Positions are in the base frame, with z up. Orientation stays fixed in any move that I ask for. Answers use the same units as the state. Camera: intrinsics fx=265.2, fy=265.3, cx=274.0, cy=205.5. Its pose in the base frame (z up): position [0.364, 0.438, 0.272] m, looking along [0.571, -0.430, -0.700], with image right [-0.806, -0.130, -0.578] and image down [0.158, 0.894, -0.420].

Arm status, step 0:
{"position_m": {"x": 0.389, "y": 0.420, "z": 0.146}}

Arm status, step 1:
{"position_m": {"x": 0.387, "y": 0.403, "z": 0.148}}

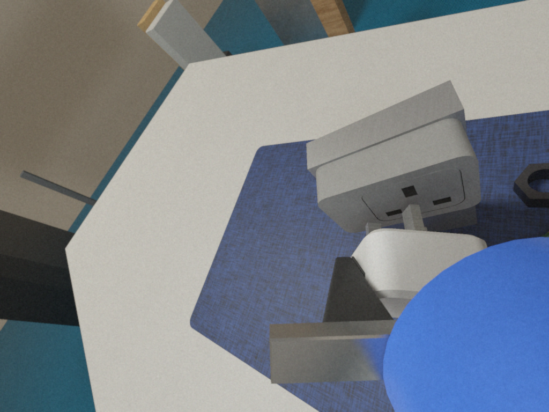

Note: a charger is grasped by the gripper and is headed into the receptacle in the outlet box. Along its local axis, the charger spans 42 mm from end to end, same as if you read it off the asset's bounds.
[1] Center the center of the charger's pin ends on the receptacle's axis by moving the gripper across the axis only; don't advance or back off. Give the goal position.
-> {"x": 0.381, "y": 0.402, "z": 0.146}

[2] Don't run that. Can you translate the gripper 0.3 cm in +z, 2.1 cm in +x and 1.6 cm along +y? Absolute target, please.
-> {"x": 0.408, "y": 0.419, "z": 0.151}
